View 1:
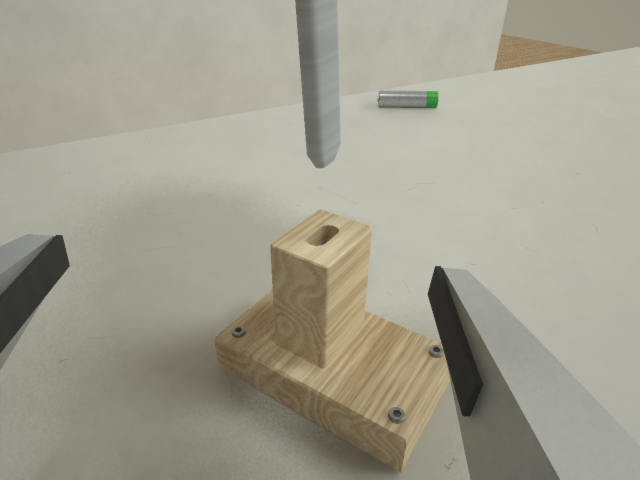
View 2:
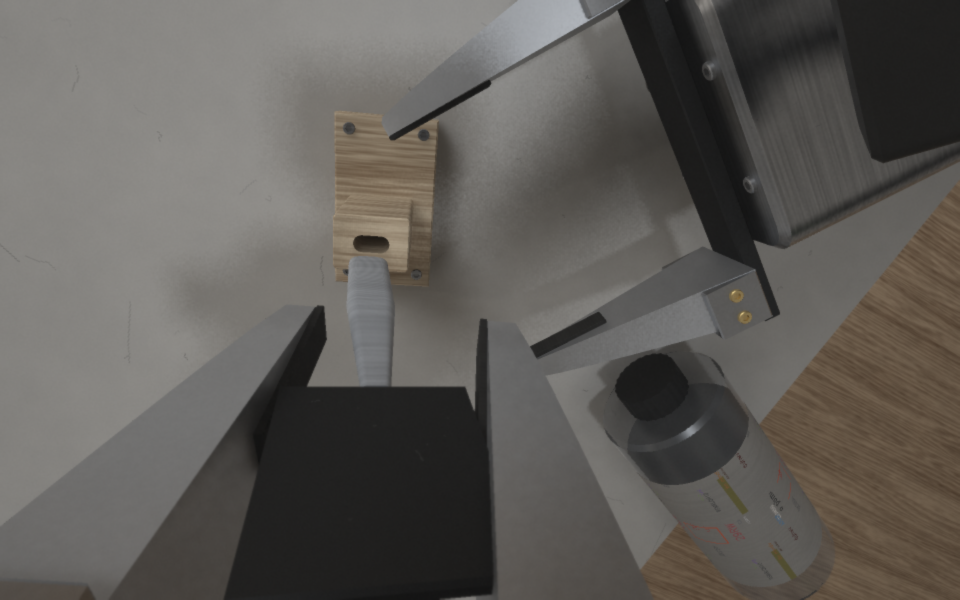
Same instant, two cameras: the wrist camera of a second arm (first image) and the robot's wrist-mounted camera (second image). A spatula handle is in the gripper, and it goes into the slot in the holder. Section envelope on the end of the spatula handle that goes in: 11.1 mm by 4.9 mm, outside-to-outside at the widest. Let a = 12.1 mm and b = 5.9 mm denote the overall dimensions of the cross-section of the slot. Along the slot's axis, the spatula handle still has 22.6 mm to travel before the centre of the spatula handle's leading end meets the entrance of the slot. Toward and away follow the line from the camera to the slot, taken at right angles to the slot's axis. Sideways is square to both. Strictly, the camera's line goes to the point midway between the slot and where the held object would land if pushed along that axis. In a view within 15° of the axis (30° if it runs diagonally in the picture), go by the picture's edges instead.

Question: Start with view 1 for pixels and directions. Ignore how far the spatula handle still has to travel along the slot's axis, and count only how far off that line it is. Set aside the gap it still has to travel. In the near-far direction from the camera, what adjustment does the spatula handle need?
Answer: Move it farther from the camera.
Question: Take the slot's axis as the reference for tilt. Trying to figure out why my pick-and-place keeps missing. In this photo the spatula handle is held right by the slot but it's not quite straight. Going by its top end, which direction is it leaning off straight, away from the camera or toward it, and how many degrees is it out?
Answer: Toward the camera, 6°
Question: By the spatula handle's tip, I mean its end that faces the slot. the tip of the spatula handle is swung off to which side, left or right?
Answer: right
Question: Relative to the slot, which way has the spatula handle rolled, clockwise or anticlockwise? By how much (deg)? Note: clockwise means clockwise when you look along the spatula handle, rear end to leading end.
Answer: Clockwise, 2°
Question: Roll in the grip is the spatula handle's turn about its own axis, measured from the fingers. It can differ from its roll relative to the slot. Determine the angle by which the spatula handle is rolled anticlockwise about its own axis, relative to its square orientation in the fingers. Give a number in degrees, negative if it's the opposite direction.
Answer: -2
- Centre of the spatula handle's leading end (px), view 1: [324, 162]
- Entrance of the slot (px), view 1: [322, 235]
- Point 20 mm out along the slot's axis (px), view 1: [324, 169]
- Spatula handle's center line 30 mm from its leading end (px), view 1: [318, 37]
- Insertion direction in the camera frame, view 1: [-0.01, 0.84, 0.54]
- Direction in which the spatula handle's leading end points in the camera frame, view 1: [0.05, 0.78, 0.62]
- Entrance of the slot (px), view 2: [371, 244]
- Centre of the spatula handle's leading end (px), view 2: [368, 261]
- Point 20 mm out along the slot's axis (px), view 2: [364, 261]
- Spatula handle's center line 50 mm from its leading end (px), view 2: [372, 329]
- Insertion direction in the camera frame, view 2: [-0.09, -0.36, 0.93]
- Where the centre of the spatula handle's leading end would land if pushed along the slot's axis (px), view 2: [375, 241]
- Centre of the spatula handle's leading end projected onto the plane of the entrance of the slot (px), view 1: [323, 238]
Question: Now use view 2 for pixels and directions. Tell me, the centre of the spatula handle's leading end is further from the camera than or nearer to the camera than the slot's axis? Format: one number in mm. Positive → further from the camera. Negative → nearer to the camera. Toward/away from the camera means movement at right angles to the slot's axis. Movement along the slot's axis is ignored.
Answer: -1.4
